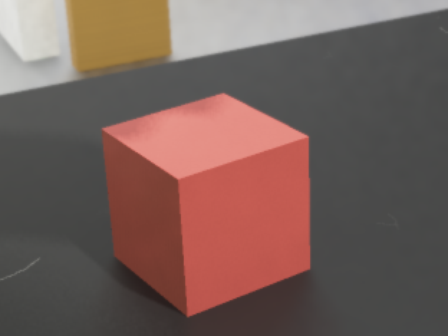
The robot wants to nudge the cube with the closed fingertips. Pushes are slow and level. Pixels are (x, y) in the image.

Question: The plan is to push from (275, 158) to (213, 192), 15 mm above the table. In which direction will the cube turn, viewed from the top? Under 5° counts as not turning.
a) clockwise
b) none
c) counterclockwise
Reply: c
